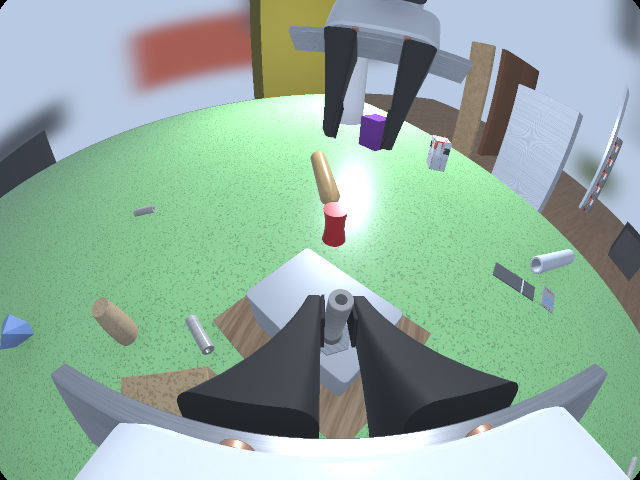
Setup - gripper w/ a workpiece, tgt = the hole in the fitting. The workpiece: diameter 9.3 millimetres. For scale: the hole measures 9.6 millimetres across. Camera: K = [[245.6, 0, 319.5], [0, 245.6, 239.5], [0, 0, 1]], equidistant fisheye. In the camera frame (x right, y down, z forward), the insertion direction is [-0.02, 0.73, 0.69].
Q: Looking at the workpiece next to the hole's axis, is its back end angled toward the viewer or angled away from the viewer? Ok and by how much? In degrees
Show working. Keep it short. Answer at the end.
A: If it were straight, the workpiece would be seen about 26° from end-on
It's seen about 24° from end-on
Its back end leans 26 - 24 = 2° toward the viewer, so its leading end points away from the viewer
Answer: Toward, 2 degrees
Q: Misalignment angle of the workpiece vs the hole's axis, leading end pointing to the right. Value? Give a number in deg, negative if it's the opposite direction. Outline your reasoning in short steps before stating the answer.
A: Leading end at (331, 330)
20 mm back along its center line: (337, 310)
If it were straight, that would be at (334, 308)
The difference has a component of 3.6 px to the right
At about 2.6 px/mm, that's 3.6 / 2.6 = 1.4 mm
Its back end leans asin(1.4 / 20) = 4° that way, so its leading end points to the left
Answer: -4
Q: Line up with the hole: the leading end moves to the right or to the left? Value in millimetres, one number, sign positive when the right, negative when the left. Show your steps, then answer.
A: Leading end at (331, 330), hole at (331, 335)
Gap along the axis ≈ 6.4 mm
Pushed straight in, it lands at (330, 336)
Its miss has a component of 0.3 px to the left
Scale that way ≈ 2.11 px/mm
Offset = 0.3 / 2.11 = 0.1 mm
Answer: 0.1
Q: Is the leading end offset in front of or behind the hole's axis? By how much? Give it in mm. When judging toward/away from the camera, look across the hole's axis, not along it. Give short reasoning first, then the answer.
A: Leading end at (331, 330), hole at (331, 335)
Gap along the axis ≈ 6.4 mm
Pushed straight in, it lands at (330, 336)
Its miss has a component of 1.6 px toward the viewer
Scale that way ≈ 1.88 px/mm
Offset = 1.6 / 1.88 = 0.9 mm
Answer: In front, 0.9 mm
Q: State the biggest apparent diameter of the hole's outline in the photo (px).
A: 20 px
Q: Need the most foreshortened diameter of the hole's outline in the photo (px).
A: 18 px
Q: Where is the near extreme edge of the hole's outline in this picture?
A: (330, 344)
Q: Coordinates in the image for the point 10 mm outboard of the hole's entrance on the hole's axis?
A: (332, 325)
